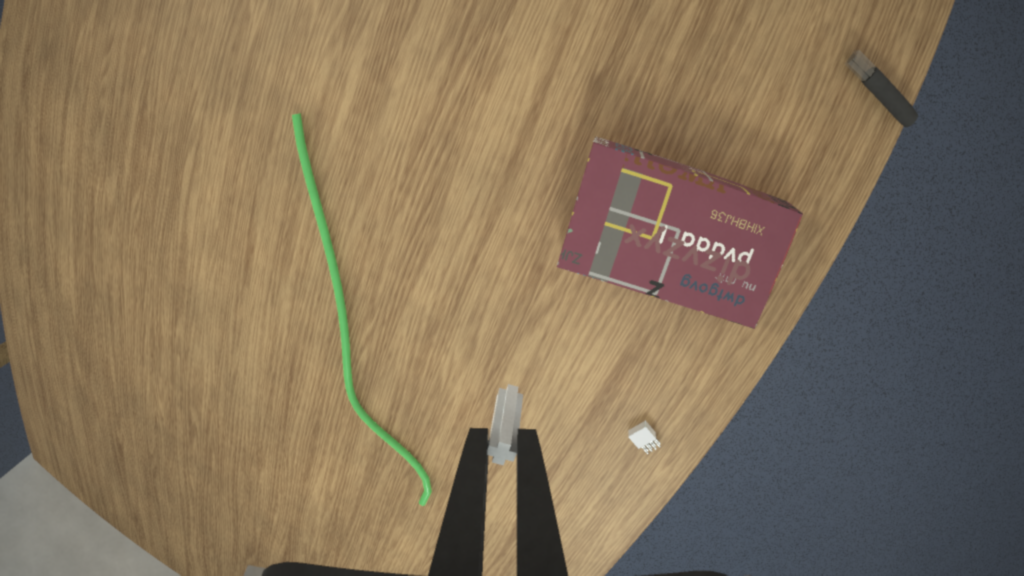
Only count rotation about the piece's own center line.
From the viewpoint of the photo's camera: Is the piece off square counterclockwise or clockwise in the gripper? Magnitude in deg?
clockwise, 15°
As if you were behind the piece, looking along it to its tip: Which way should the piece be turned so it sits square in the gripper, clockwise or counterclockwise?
counterclockwise
